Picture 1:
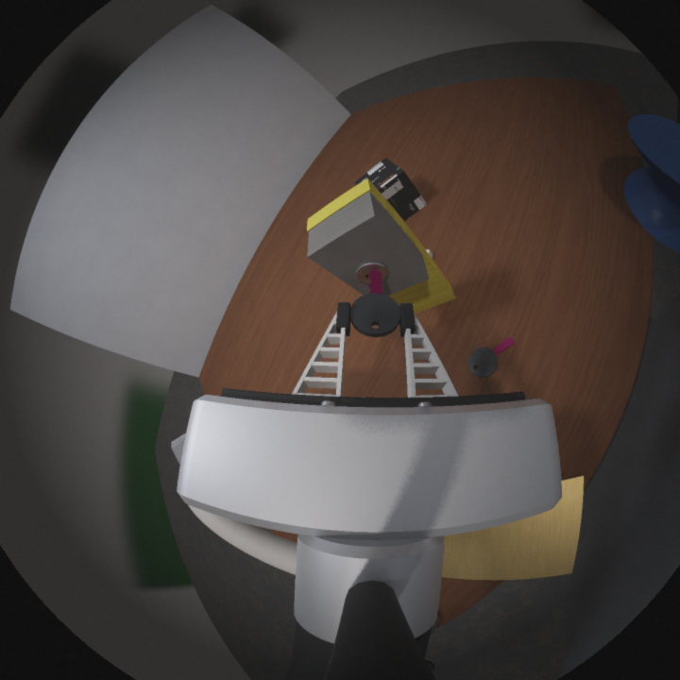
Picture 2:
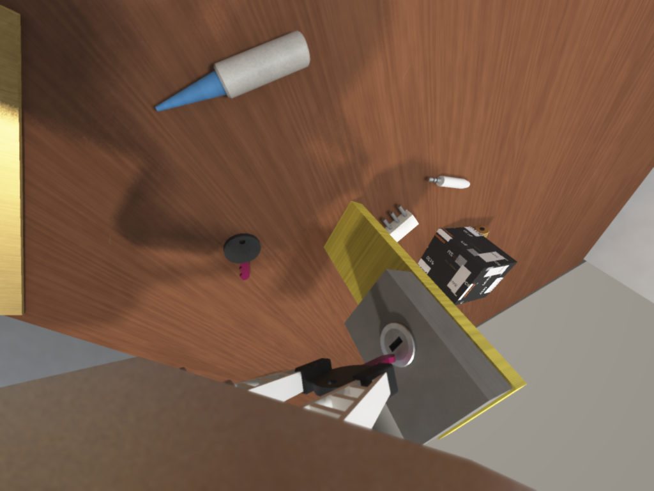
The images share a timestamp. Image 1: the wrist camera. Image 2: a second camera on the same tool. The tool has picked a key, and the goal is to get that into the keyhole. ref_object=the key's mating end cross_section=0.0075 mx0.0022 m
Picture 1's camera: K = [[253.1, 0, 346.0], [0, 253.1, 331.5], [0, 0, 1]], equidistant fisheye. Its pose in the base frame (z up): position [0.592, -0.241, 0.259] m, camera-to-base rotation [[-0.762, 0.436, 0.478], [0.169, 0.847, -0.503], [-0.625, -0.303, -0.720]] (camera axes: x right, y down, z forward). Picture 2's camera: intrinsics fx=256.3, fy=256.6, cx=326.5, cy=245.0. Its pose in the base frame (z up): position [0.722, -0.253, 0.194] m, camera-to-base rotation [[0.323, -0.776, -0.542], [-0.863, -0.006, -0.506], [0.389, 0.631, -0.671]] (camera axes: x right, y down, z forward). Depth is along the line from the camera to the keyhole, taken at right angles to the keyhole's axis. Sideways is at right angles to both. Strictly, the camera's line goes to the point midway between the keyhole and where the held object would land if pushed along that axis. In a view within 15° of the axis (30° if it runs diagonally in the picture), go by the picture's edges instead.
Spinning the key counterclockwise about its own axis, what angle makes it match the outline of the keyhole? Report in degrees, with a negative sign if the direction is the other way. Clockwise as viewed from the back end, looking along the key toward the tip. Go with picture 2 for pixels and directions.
35

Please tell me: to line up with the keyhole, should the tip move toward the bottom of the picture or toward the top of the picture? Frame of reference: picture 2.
up

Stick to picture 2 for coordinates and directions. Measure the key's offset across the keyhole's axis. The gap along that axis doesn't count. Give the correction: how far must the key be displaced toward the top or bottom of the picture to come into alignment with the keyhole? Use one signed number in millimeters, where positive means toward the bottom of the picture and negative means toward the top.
-4.7 mm

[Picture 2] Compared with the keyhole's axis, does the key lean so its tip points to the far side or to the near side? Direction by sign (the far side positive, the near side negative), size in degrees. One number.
4

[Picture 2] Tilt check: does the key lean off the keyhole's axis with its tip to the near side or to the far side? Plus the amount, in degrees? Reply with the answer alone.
4 degrees to the far side

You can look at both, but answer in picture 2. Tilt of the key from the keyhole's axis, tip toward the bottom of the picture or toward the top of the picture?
up

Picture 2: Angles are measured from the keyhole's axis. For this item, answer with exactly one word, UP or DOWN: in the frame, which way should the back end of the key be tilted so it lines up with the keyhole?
UP
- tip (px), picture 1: (374, 270)
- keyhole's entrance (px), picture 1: (371, 274)
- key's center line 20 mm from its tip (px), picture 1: (375, 297)
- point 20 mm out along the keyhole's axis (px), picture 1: (375, 303)
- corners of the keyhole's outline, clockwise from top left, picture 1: (364, 275), (376, 269), (379, 272), (367, 277)
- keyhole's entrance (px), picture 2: (395, 344)
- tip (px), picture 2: (393, 356)
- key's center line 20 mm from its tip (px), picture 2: (365, 370)
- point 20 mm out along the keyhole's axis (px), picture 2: (363, 349)
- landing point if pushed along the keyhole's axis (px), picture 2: (395, 356)
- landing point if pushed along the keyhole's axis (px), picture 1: (374, 268)

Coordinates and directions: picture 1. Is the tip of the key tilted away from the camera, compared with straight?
Yes

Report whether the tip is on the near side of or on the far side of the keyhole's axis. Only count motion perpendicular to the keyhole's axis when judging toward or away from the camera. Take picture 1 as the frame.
near side

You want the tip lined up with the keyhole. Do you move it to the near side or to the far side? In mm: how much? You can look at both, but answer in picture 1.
4.9 mm to the far side
